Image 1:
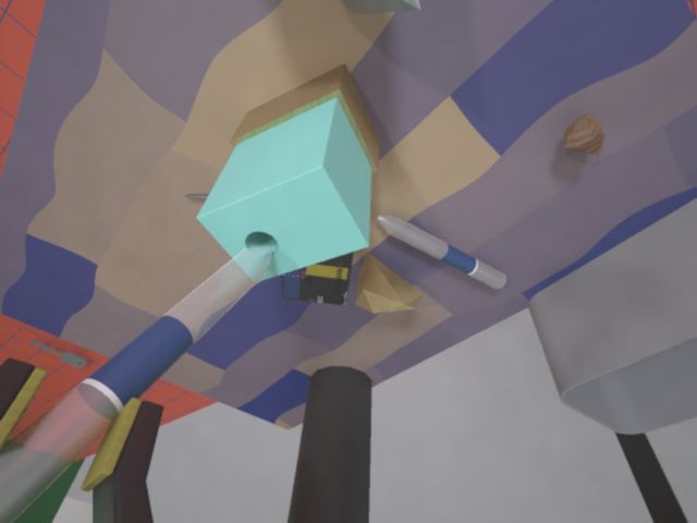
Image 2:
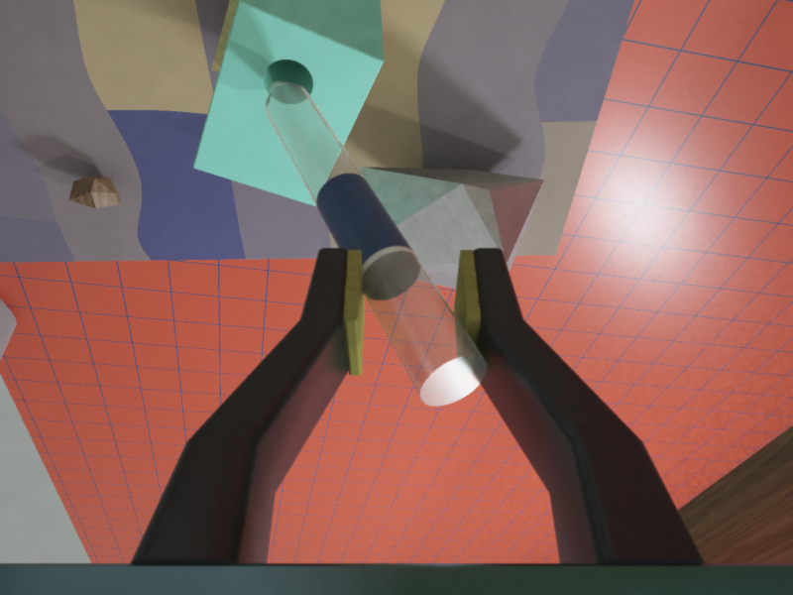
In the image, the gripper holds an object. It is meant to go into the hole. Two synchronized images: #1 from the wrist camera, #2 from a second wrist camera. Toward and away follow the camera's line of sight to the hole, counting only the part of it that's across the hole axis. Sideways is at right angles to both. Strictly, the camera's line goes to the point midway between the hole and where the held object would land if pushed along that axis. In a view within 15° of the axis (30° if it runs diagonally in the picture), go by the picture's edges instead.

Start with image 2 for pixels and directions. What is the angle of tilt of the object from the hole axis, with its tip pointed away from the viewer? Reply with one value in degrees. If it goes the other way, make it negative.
8
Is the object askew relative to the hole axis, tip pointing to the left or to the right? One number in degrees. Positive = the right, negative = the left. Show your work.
Tip at x=277, y=86
50 mm back along its center line: x=336, y=185
If it were straight, that would be at x=258, y=204
The difference has a component of 73.3 px to the right
At about 4.44 px/mm, that's 73.3 / 4.44 = 16.5 mm
Its back end leans asin(16.5 / 50) = 19° that way, so its tip points to the left
Answer: -19
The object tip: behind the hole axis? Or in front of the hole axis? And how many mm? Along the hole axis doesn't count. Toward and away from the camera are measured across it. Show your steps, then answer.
Image 2: tip at x=277, y=86, hole at x=288, y=82
Image 1: tip at x=269, y=248, hole at x=261, y=244
Let g be the gap along the axis, d the offset away from image 2's camera, and s the offset to the right in image 2
s ≈ -3.0 mm
In image 2 it looks 1.7 mm out along the axis: 0.51 g + 0.86 d + 0.01 s = 1.7
In image 1 it looks 0.7 mm out along the axis: 0.69 g - 0.61 d - 0.39 s = 0.7
Solving: g = 0.7 mm, d = 1.6 mm
Answer: Behind, 1.6 mm
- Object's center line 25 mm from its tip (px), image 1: x=233, y=280
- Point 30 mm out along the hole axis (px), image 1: x=243, y=299
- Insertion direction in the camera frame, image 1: [0.06, -0.69, 0.73]
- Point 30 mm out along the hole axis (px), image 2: x=280, y=146
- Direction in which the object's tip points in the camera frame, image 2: [-0.39, -0.67, 0.63]
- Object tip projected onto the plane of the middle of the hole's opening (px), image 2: x=277, y=85
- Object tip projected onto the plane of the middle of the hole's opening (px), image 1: x=269, y=247
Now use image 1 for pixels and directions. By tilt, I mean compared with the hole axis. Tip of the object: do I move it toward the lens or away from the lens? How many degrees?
Toward the lens, 4°
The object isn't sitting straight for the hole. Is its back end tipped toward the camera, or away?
Toward
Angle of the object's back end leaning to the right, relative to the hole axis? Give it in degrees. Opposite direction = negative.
-21
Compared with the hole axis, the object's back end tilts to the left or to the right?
Left
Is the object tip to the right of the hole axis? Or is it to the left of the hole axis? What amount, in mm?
Right, 3.4 mm
